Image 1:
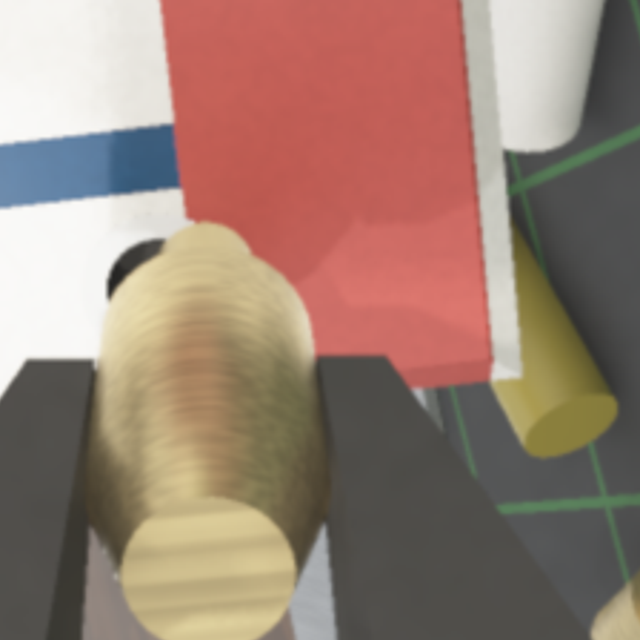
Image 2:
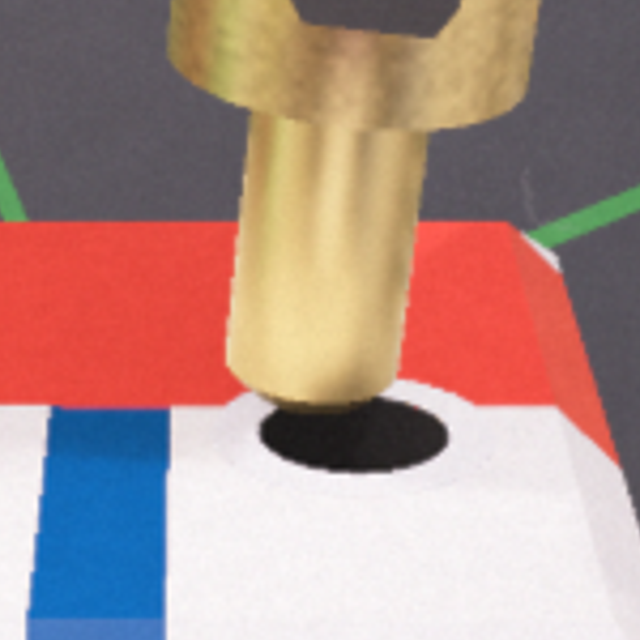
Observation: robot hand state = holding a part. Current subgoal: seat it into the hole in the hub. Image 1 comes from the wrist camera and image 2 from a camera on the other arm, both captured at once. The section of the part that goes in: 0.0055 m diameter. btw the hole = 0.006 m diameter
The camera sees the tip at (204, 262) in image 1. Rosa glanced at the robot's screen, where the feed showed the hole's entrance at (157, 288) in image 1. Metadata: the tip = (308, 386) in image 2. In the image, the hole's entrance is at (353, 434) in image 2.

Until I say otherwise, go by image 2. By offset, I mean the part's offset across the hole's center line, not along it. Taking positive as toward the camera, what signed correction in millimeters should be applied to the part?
+3 mm
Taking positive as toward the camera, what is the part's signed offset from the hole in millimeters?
-3 mm
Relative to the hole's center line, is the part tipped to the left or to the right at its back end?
Right
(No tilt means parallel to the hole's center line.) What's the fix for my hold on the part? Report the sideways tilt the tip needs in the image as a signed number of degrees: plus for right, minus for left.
5°
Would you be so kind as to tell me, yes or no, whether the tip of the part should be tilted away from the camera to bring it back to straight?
No
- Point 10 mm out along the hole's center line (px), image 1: (159, 348)
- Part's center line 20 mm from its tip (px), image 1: (206, 426)
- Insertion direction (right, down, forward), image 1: [-0.02, -0.19, 0.98]
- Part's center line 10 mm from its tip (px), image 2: (343, 94)
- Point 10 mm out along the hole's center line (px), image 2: (361, 129)
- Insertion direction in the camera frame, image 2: [0.00, 0.93, 0.37]
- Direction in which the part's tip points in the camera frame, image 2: [-0.09, 0.91, 0.41]
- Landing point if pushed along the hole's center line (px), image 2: (308, 396)
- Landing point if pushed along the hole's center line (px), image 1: (204, 261)
